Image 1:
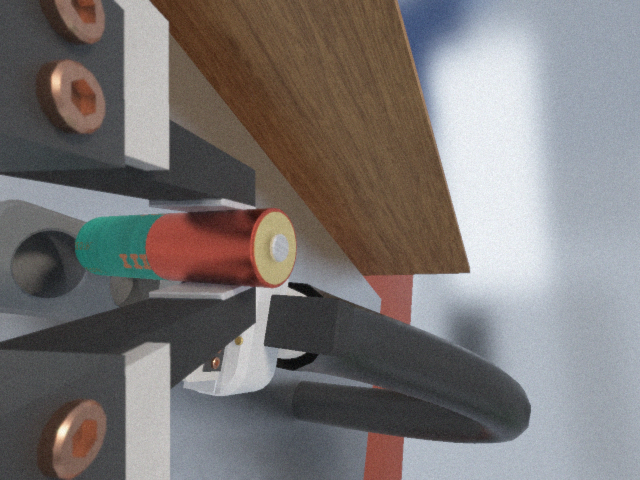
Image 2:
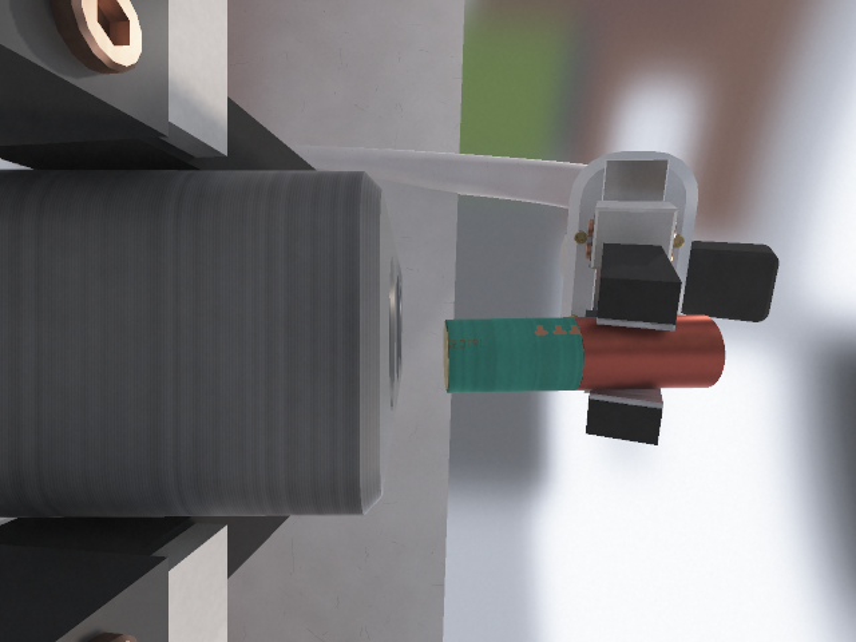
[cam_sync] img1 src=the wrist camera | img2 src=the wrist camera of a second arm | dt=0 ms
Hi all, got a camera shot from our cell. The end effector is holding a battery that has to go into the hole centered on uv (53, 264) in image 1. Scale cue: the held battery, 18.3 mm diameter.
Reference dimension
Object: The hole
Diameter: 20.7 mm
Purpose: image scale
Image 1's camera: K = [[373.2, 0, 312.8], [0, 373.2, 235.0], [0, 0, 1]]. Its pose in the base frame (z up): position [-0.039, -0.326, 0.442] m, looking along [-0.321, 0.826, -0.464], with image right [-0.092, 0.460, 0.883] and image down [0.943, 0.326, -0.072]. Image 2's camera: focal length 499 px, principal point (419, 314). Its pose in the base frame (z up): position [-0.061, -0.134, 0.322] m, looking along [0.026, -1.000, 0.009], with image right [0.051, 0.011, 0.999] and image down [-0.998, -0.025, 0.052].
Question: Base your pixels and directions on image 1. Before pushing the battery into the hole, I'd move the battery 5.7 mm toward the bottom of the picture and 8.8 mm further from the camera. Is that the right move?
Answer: No. That move goes the wrong way. Shift the battery 5.7 mm toward the bottom of the picture and 8.8 mm nearer to the camera. Then slide it straight in.
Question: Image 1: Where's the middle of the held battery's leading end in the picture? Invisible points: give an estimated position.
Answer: (104, 245)
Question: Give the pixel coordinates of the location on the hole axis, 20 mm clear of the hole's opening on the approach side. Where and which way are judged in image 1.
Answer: (92, 265)
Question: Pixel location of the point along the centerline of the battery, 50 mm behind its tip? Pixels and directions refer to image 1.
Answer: (226, 247)
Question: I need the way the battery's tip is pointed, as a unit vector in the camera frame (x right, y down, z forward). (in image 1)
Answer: [-0.87, 0.01, 0.49]
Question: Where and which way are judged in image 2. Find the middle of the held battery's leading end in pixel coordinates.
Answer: (445, 356)
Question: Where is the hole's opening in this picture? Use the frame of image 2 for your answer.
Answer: (400, 324)
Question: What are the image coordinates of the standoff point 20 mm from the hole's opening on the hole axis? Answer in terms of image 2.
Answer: (476, 324)
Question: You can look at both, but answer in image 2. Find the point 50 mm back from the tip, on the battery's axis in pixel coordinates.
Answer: (644, 352)
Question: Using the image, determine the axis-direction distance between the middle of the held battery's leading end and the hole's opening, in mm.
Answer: 11.2 mm
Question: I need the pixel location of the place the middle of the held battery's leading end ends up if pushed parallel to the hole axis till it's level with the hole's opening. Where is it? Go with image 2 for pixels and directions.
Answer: (400, 356)
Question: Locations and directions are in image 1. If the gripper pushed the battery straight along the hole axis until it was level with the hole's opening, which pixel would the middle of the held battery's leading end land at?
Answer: (83, 246)
